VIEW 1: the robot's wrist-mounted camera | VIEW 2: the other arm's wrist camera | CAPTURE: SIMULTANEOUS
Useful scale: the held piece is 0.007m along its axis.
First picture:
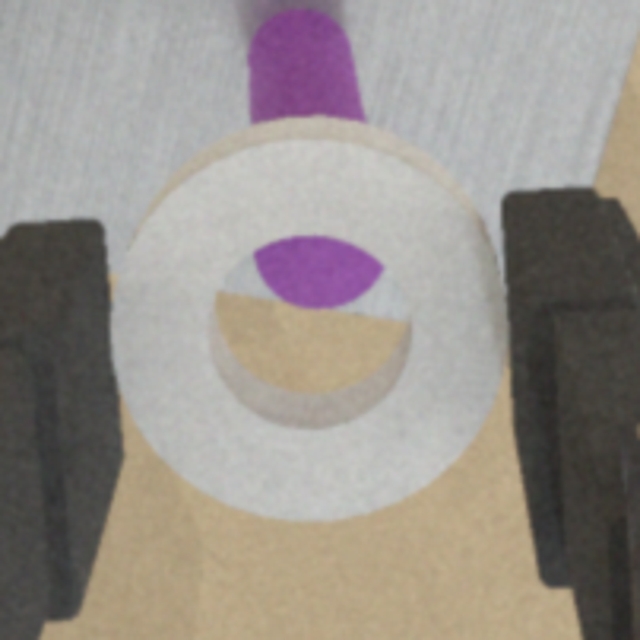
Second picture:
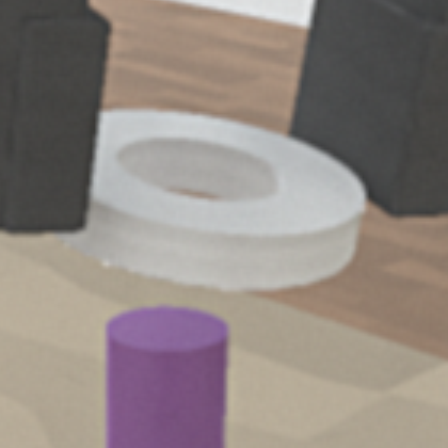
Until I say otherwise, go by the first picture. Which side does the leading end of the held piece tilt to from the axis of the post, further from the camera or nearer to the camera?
further
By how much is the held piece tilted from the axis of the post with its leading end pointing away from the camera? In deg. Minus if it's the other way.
7
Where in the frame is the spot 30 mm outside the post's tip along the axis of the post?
[343, 428]
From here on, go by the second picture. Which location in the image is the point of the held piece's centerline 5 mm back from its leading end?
[199, 180]
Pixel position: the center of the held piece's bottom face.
[192, 221]
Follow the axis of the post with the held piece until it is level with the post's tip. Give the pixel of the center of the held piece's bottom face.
[190, 333]
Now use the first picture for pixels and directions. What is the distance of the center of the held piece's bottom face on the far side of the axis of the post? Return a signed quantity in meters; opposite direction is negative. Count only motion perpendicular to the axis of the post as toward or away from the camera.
-0.0028
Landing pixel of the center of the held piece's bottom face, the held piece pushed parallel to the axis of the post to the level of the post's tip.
[305, 227]
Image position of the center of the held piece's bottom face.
[312, 300]
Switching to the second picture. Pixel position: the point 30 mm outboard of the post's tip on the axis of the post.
[170, 79]
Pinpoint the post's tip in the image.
[167, 327]
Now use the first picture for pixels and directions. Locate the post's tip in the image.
[322, 248]
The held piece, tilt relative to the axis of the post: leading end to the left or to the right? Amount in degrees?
5 degrees right
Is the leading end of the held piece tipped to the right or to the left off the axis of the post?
right
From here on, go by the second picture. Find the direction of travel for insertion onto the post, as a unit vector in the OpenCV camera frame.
[-0.02, 0.88, 0.47]
